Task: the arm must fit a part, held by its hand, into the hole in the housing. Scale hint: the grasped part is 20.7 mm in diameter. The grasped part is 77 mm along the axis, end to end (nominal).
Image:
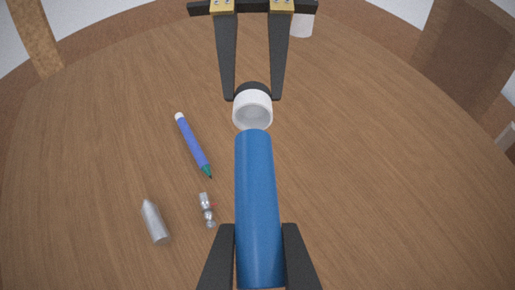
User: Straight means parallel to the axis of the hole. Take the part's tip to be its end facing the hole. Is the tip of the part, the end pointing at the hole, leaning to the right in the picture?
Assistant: No
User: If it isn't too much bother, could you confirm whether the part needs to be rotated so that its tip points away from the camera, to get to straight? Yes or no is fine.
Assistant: Yes
